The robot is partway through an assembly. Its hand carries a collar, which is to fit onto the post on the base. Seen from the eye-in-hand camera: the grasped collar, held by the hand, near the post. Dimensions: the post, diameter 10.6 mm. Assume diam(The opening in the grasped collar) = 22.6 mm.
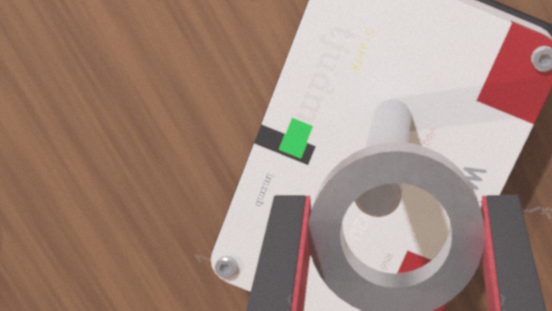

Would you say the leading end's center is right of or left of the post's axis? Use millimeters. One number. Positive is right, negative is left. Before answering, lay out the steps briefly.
Leading end at [396, 223], post at [376, 197]
Gap along the axis ≈ 4.8 mm
Pushed straight on, it lands at [397, 213]
Its miss has a component of 23.1 px right
Scale that way ≈ 4.63 px/mm
Offset = 23.1 / 4.63 = 5.0 mm
Answer: 5.0
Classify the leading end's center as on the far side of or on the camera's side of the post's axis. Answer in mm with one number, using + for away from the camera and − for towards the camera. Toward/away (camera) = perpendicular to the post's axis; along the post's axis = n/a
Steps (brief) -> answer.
Leading end at [396, 223], post at [376, 197]
Gap along the axis ≈ 4.8 mm
Pushed straight on, it lands at [397, 213]
Its miss has a component of 12.9 px away from the camera
Scale that way ≈ 4.26 px/mm
Offset = 12.9 / 4.26 = 3.0 mm
Answer: 3.0
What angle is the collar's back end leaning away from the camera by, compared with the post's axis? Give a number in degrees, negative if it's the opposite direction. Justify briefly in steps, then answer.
Leading end at [396, 223]
10 mm back along its center line: [396, 243]
If it were straight, that would be at [393, 246]
The difference has a component of 3.3 px towards the camera
At about 4.58 px/mm, that's 3.3 / 4.58 = 0.7 mm
Its back end leans asin(0.7 / 10) = 4° that way, so its leading end points away from the camera
Answer: -4
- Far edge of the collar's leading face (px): [383, 301]
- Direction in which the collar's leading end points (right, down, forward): [0.00, -0.19, 0.98]
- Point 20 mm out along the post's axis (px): [368, 241]
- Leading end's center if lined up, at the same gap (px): [374, 206]
